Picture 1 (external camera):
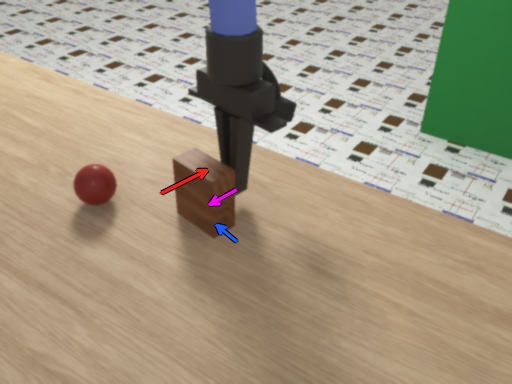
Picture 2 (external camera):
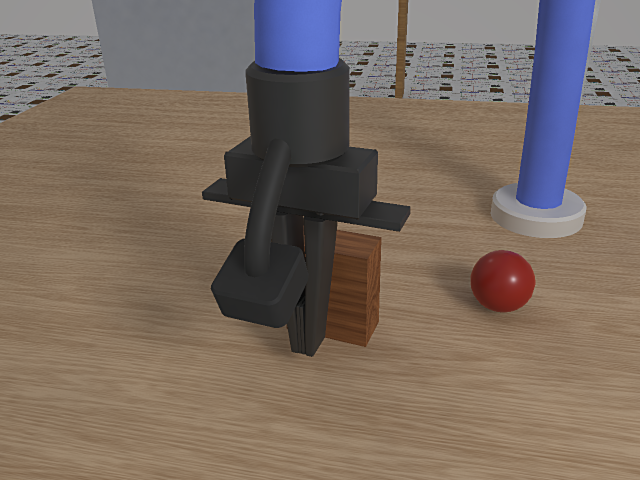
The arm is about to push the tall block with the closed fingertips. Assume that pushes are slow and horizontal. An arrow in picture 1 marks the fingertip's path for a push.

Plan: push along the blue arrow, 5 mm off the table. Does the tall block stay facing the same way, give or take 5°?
Yes.
